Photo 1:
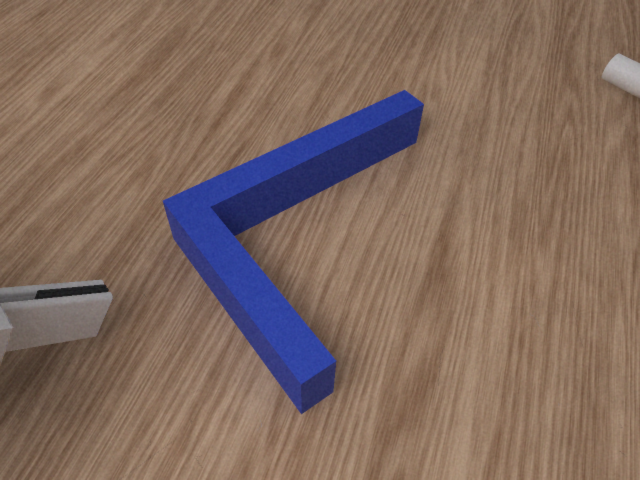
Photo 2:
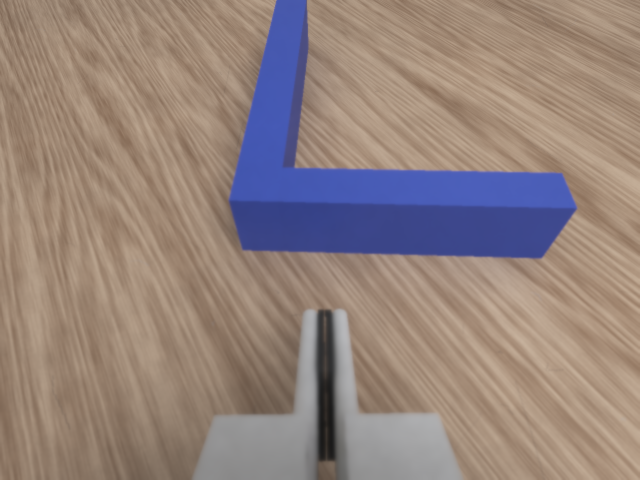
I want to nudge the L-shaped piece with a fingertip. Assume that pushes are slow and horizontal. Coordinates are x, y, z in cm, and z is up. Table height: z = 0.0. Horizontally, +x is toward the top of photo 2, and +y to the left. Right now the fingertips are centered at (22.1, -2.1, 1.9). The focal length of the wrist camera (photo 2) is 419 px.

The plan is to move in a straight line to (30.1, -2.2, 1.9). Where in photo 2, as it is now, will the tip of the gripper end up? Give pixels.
(326, 136)

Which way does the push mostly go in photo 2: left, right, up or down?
up

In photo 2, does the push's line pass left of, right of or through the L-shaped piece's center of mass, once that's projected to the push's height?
Through it

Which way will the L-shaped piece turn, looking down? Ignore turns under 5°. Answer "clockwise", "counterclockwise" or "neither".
neither

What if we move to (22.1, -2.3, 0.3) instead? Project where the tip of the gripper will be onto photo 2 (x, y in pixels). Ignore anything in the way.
(334, 370)
